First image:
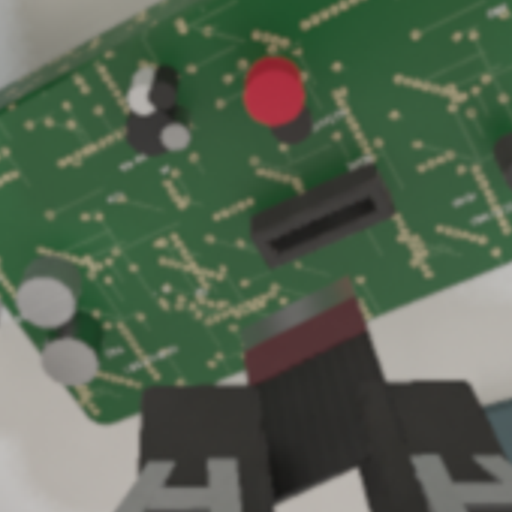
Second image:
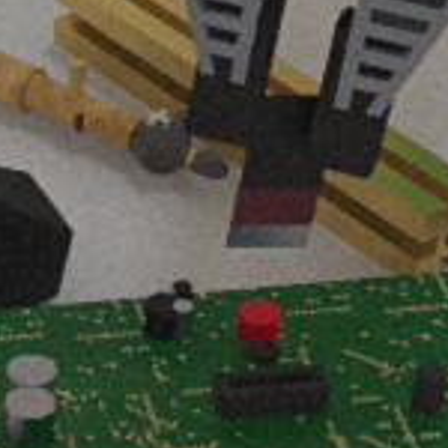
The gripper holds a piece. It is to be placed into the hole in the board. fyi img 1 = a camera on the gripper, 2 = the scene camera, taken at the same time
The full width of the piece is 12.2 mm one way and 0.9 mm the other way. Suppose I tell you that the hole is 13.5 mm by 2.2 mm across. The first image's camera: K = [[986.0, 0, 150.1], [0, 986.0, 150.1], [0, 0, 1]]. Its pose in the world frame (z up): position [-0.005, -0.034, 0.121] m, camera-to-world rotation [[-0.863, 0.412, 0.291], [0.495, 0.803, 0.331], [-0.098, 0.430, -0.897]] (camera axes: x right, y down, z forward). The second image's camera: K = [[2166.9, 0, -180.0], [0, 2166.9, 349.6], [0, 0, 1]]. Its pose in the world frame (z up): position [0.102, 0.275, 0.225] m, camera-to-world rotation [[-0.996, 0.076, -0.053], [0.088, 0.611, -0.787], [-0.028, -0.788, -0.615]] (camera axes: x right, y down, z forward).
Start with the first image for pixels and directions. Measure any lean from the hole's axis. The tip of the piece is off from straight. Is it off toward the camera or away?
away
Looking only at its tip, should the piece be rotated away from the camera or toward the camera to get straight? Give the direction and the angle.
Toward the camera, 4.1°
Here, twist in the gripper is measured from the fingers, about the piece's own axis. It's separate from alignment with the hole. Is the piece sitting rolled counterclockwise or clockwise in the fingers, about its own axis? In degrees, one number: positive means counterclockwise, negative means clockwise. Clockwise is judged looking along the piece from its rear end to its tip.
29.2
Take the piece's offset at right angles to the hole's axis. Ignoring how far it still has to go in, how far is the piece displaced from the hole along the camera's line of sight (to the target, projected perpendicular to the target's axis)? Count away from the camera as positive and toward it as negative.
-3.6 mm
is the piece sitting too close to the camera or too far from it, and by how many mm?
too close to the camera, 3.6 mm
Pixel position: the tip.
(295, 306)
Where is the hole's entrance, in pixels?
(322, 226)
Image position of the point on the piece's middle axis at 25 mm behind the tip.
(333, 471)
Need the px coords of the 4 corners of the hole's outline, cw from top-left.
(268, 242), (369, 196), (377, 211), (276, 255)
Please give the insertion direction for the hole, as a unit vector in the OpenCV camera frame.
[0.10, -0.43, 0.90]
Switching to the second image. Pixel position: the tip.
(266, 246)
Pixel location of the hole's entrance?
(272, 378)
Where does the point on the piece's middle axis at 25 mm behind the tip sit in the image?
(300, 98)
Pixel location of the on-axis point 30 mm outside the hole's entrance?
(293, 216)
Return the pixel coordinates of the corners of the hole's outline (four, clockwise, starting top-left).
(227, 378), (313, 370), (318, 379), (231, 387)
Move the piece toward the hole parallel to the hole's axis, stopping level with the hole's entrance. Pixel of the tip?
(252, 360)
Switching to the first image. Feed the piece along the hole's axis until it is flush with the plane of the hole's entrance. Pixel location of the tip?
(289, 202)
